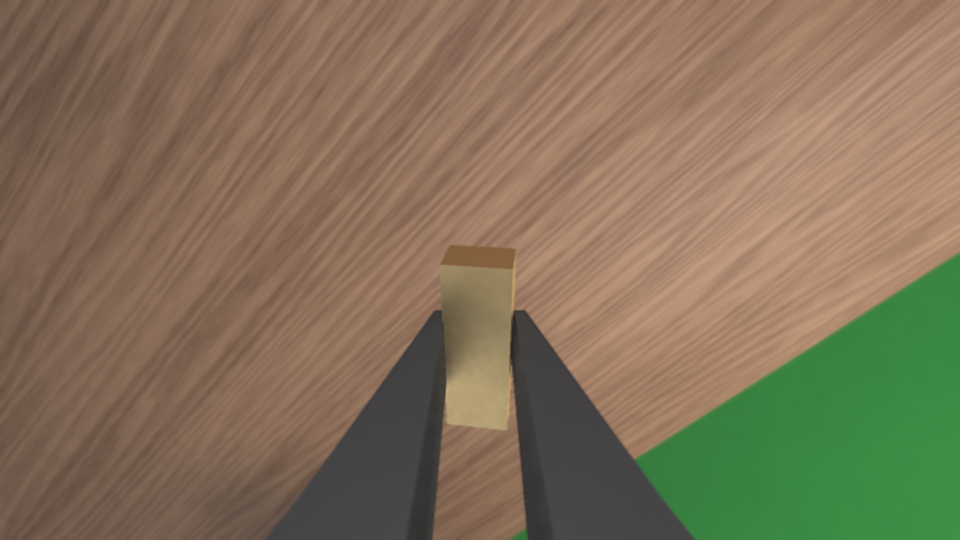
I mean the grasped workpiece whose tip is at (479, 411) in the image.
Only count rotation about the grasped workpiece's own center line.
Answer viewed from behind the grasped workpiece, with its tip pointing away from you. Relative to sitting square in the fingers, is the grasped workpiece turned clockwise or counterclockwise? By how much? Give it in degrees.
clockwise, 7.8 degrees
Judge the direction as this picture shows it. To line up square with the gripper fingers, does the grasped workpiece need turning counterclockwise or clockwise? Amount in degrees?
counterclockwise, 7.8 degrees
